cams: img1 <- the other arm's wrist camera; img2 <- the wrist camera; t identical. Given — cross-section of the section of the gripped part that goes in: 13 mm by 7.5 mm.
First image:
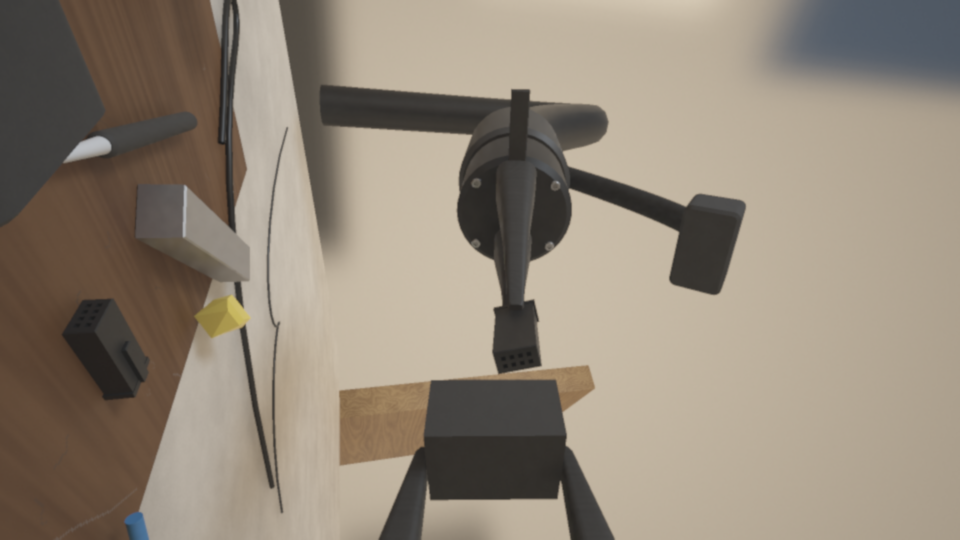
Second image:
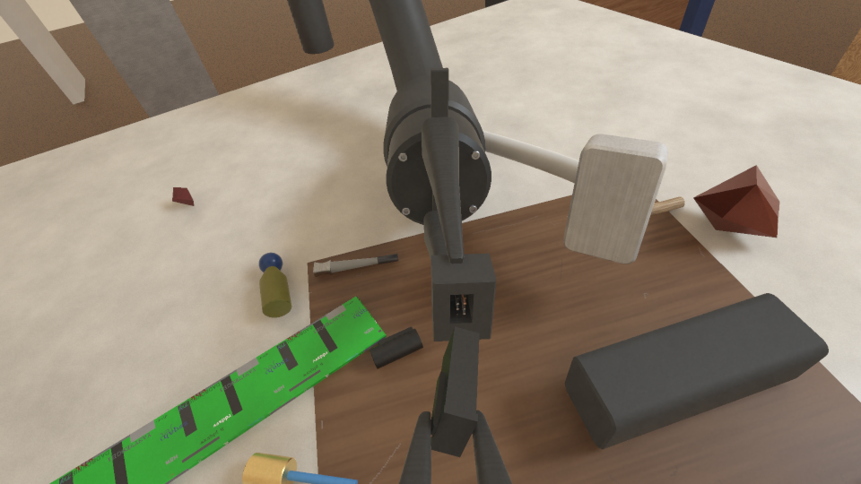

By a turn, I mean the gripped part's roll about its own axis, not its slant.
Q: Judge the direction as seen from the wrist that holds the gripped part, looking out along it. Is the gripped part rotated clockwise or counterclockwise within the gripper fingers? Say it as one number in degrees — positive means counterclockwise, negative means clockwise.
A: -16

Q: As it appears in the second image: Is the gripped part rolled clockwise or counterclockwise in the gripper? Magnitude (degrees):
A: Clockwise, 16°

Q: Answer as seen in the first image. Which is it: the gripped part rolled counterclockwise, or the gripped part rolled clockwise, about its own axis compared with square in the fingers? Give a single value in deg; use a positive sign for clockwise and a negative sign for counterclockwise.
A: -16

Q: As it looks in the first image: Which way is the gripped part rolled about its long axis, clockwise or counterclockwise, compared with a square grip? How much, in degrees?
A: Counterclockwise, 16°
